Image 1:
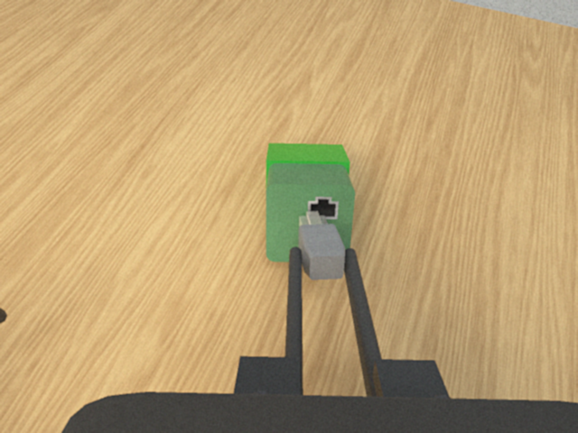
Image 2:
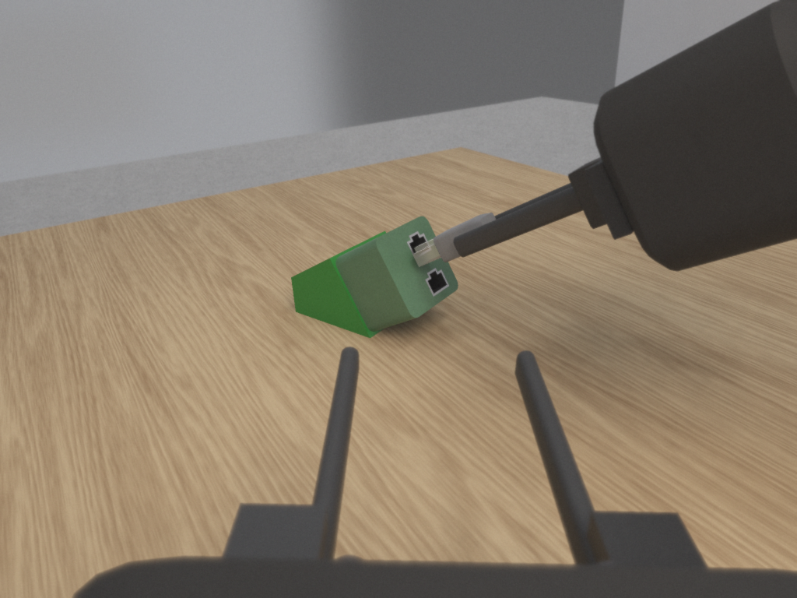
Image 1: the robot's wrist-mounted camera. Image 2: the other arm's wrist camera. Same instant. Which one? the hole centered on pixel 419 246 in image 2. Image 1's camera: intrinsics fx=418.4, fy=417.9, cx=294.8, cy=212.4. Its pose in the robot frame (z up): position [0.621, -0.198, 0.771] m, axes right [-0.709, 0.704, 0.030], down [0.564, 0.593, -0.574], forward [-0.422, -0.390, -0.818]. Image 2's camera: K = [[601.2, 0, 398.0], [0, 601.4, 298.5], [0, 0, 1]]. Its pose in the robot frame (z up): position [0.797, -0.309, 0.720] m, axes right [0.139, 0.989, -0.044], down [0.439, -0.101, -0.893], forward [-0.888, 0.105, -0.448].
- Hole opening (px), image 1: (322, 210)
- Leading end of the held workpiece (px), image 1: (311, 221)
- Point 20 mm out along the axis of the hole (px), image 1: (326, 229)
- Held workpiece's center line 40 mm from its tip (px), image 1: (326, 267)
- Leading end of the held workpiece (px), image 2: (421, 257)
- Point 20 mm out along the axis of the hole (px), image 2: (449, 232)
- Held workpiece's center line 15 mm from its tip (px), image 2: (445, 246)
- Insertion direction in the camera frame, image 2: [-0.67, 0.25, 0.70]
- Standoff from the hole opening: 0.3 cm
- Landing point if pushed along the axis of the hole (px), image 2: (417, 258)
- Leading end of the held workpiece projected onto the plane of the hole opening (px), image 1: (311, 219)

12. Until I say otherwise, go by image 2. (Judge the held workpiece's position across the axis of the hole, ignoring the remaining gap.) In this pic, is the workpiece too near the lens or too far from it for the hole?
Too near

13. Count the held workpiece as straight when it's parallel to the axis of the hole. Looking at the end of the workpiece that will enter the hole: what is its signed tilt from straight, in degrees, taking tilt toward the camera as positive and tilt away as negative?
5°

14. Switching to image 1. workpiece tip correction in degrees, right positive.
5

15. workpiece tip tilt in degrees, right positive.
-5
